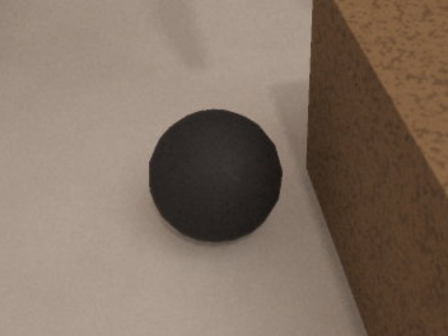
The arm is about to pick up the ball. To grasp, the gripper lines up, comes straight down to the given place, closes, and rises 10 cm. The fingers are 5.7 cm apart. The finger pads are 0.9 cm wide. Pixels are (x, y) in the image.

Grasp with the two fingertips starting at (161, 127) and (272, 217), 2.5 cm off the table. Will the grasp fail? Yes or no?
No
